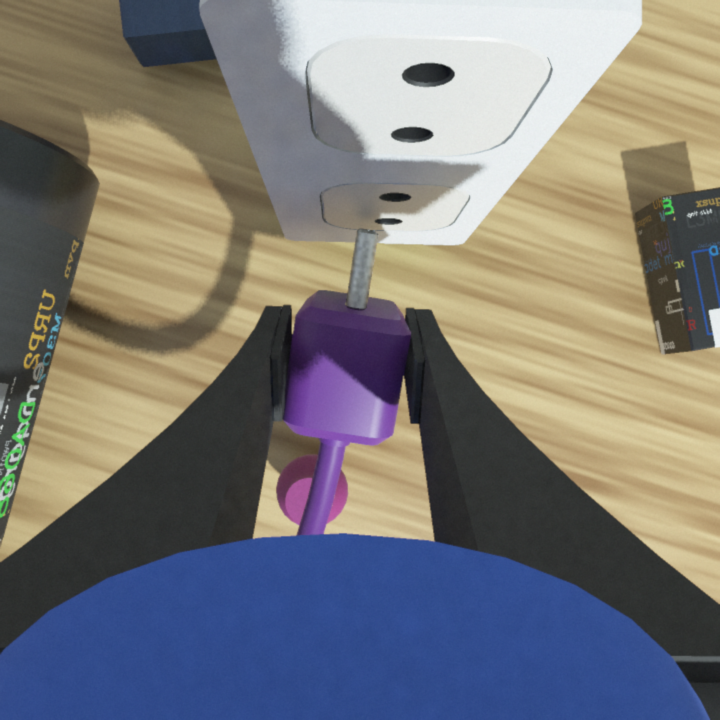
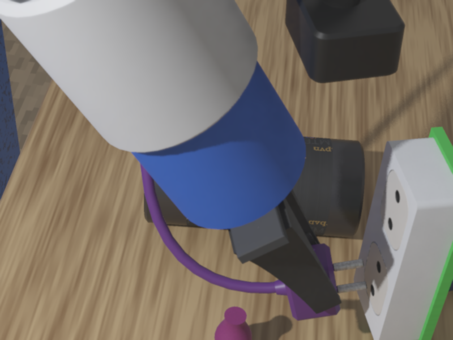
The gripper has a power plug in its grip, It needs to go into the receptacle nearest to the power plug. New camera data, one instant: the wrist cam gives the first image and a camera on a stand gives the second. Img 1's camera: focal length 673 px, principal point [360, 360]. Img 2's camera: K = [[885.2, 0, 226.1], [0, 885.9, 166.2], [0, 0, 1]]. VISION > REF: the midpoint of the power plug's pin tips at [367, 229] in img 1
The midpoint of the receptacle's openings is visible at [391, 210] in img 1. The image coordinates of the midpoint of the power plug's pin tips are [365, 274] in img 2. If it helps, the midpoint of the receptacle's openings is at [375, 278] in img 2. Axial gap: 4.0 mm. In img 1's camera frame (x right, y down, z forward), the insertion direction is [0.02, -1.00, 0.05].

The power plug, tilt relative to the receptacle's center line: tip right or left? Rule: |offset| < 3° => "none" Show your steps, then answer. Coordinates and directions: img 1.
Tip at [367, 229]
30 mm back along its center line: [346, 365]
If it were straight, that would be at [364, 370]
The difference has a component of 19.8 px left
At about 4.62 px/mm, that's 19.8 / 4.62 = 4.3 mm
Its rear end leans asin(4.3 / 30) = 8° that way, so its tip points right
So: Right
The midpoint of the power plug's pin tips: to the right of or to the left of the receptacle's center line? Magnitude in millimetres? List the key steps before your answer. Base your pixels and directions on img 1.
Tip at [367, 229], receptacle at [391, 210]
Gap along the axis ≈ 4.0 mm
Pushed straight in, it lands at [367, 211]
Its miss has a component of 23.7 px left
Scale that way ≈ 4.72 px/mm
Offset = 23.7 / 4.72 = 5.0 mm
So: 5.0 mm left
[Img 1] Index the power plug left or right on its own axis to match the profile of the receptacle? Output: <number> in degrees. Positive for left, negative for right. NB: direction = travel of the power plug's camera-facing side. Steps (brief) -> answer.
Across its tip, its midline runs from [357, 228] to [377, 231]
Matched to the receptacle, that would run from [357, 228] to [377, 231]
So it's rolled about 0°
So: 0
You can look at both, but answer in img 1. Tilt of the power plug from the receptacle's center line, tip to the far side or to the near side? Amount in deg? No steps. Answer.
14° to the near side
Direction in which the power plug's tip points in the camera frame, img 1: [0.16, -0.97, -0.20]
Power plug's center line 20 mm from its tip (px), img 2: [327, 279]
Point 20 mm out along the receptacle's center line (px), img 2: [338, 282]
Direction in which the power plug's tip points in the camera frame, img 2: [0.98, -0.17, -0.10]
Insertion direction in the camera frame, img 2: [0.98, -0.08, 0.16]
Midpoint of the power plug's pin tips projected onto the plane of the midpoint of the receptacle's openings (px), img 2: [372, 273]
